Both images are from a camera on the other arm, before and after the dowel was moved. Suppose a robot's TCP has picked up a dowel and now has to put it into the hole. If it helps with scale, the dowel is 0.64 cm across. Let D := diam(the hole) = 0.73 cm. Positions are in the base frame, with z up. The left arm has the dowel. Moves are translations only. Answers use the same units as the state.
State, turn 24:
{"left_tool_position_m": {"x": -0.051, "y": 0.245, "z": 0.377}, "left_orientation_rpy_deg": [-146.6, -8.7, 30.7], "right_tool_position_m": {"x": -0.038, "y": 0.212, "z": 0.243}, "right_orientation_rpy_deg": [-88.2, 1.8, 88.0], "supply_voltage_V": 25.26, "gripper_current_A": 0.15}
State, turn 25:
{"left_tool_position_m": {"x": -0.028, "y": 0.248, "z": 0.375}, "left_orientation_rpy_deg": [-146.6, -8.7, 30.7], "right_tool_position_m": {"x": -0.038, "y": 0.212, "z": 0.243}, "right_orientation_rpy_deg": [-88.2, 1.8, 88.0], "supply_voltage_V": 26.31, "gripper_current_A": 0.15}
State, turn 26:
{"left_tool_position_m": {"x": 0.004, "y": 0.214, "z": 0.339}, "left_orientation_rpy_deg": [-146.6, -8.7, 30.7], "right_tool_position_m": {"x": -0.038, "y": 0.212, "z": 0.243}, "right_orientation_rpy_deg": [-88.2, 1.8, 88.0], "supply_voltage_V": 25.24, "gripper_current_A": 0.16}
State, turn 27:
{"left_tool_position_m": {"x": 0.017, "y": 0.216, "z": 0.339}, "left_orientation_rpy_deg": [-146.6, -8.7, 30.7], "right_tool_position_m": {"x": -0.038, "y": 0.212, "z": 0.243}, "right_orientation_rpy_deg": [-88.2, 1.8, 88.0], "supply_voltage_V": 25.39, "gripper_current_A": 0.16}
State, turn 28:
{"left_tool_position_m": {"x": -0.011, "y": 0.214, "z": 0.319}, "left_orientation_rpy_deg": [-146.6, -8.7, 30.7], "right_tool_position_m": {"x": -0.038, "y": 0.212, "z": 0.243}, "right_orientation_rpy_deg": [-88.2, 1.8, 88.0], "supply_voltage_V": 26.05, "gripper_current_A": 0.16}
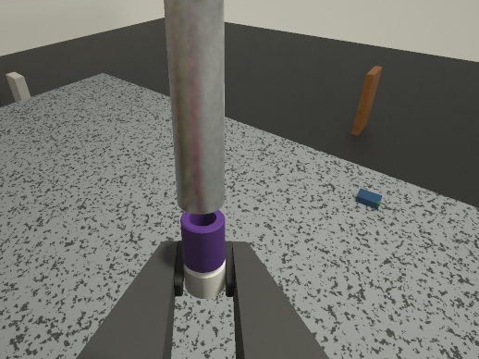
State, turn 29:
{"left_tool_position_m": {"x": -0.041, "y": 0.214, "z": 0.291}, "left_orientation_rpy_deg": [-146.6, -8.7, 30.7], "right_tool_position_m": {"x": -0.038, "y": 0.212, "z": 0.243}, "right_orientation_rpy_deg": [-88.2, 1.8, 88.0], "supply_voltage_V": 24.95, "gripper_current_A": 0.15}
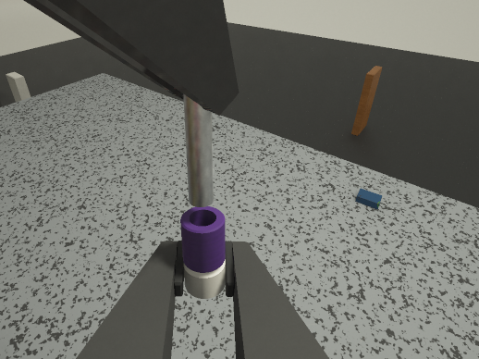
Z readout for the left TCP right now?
0.291 m

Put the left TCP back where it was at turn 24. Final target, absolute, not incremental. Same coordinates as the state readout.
{"x": -0.051, "y": 0.245, "z": 0.377}

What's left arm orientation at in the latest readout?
[-146.6, -8.7, 30.7]
